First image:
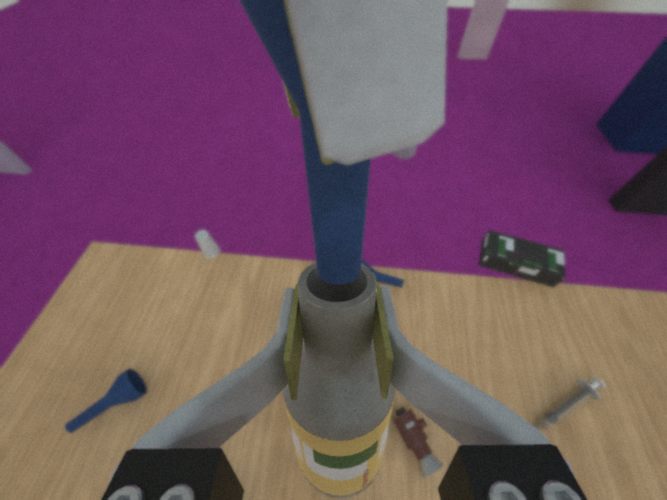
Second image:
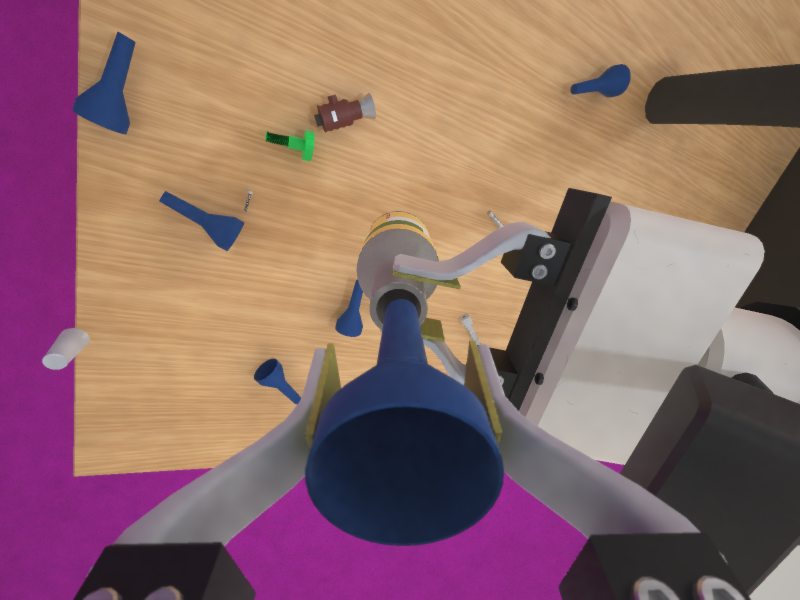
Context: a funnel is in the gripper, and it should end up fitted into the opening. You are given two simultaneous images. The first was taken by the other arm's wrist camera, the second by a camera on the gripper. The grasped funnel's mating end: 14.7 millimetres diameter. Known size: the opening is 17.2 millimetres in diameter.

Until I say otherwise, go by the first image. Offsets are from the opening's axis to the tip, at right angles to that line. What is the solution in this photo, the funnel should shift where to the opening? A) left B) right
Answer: A

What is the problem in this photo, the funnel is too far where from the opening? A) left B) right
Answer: B

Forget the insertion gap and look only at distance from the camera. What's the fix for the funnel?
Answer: Move it away from the camera.

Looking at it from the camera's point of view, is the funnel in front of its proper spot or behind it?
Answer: front
